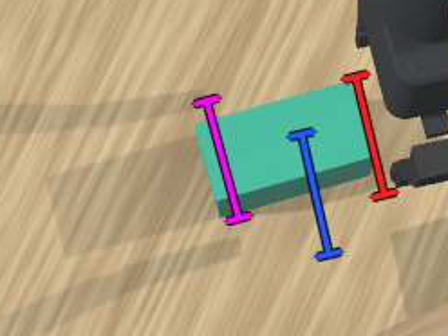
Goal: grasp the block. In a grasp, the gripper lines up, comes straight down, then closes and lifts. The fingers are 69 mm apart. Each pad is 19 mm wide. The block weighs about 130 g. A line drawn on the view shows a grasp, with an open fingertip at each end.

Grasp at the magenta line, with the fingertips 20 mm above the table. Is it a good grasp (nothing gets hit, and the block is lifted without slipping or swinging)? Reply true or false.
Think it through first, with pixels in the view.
Open fingertips: (206, 100) and (238, 218)
Way in: clear.
The fingers overlap it by 18 mm from their tips.
Width at the pads: 44 mm
Once gripped, the pads press on it head-on.
Weight: about 130 g
Center of mass: (284, 150), 35 mm horizontally from the middle of where it's gripped
The pads can hold that.
Answer: true
